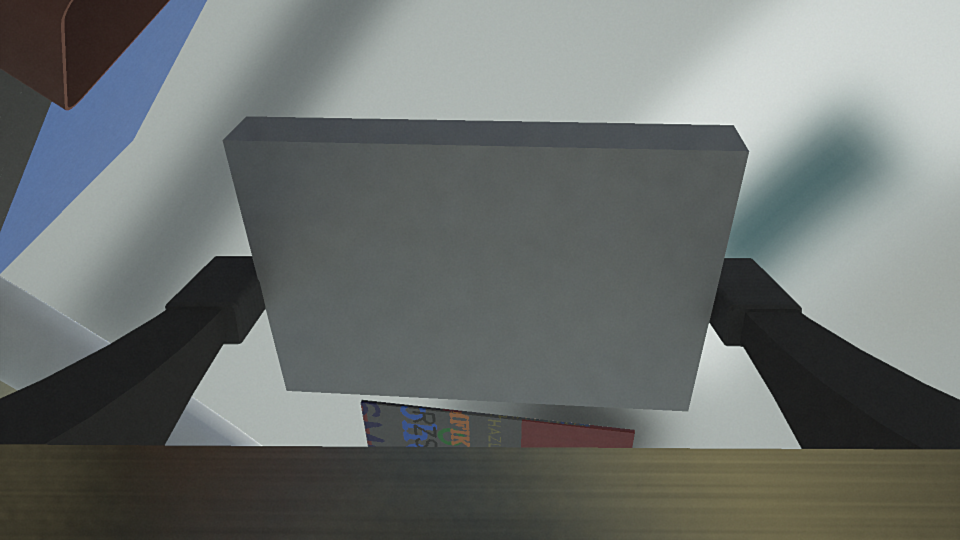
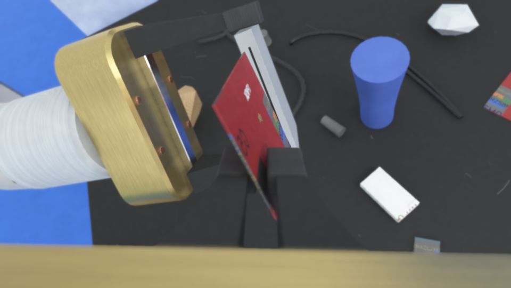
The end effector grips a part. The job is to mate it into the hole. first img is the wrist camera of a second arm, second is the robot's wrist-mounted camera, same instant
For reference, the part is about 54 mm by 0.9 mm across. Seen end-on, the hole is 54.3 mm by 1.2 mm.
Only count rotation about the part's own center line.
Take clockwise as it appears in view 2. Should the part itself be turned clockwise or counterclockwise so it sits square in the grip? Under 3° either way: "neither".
Clockwise

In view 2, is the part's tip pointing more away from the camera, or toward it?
Away
